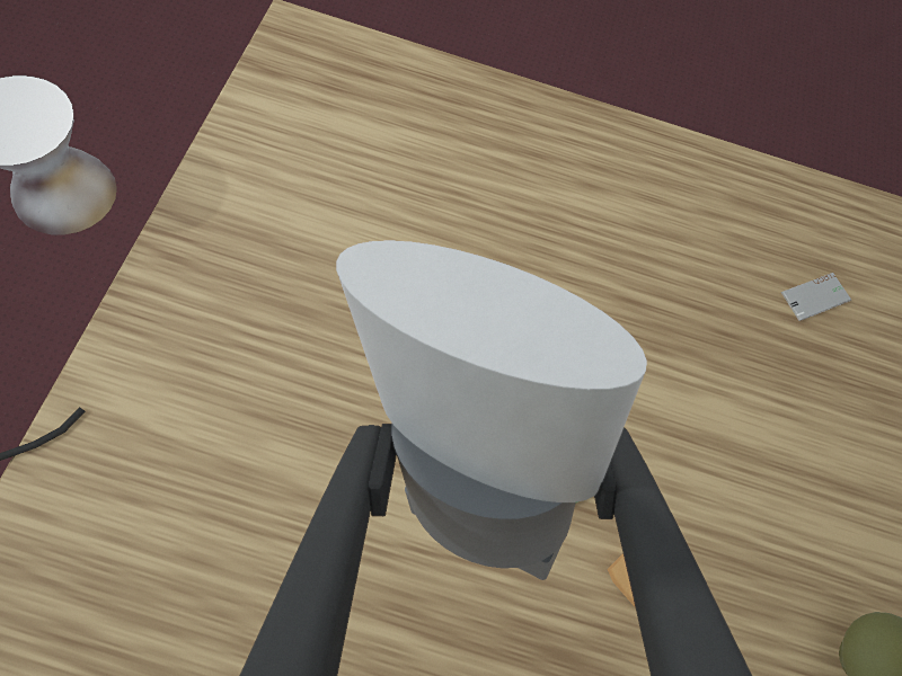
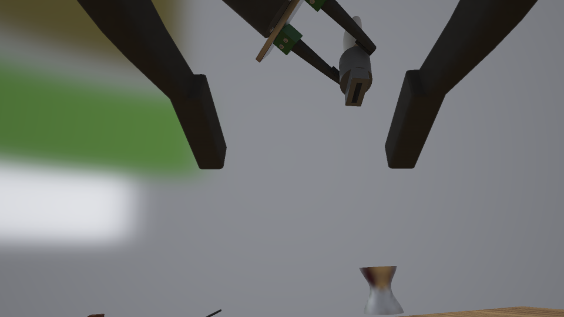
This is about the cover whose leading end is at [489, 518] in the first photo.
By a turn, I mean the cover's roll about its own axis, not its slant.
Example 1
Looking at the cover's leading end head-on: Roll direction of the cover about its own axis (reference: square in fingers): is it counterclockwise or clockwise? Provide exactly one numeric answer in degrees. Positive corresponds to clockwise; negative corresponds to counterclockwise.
-26.9

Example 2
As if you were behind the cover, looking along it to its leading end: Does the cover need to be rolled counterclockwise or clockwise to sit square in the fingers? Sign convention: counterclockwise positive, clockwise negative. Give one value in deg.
26.9

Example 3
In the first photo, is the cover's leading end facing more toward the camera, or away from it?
away
